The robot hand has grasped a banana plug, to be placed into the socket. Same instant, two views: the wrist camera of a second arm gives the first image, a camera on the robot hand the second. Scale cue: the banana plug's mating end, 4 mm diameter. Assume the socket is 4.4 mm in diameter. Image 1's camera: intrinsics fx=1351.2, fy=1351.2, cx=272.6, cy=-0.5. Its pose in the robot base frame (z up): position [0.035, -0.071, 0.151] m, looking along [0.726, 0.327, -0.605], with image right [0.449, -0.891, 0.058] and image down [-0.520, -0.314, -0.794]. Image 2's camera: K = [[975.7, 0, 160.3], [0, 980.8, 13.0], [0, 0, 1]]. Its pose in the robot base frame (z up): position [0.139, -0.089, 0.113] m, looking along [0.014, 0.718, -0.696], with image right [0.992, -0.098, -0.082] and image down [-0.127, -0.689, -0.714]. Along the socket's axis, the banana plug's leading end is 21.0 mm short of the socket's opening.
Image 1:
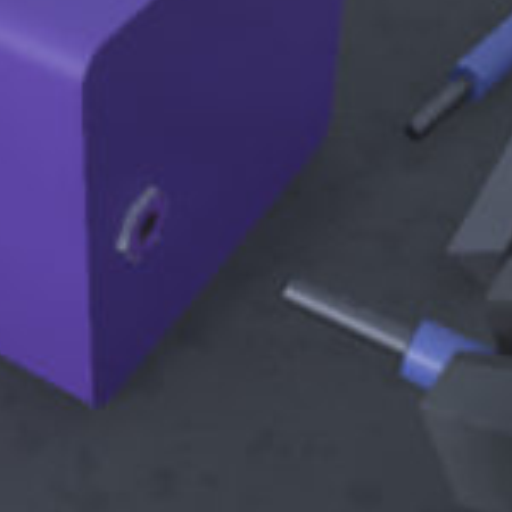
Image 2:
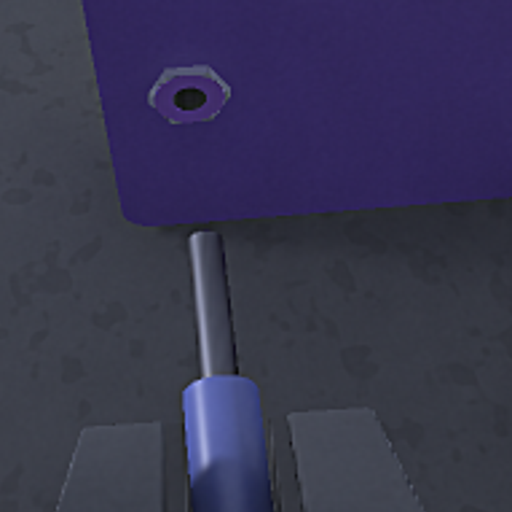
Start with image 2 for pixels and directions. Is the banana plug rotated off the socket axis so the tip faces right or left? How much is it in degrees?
left, 1°

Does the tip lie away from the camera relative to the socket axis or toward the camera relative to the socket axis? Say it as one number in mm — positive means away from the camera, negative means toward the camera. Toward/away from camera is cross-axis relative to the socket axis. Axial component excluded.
-0.7

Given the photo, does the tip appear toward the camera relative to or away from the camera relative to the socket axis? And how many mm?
toward, 0.7 mm

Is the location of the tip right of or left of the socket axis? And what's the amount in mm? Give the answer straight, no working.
right, 0.5 mm
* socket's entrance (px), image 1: [147, 226]
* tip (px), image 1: [286, 287]
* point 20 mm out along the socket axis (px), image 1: [277, 290]
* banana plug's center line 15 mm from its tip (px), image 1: [392, 337]
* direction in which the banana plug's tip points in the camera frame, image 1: [-0.87, -0.34, 0.36]
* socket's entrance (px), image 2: [189, 99]
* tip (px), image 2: [204, 236]
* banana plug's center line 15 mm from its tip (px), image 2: [217, 364]
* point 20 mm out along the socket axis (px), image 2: [200, 232]
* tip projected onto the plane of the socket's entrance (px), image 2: [193, 95]
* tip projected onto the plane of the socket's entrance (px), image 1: [149, 220]
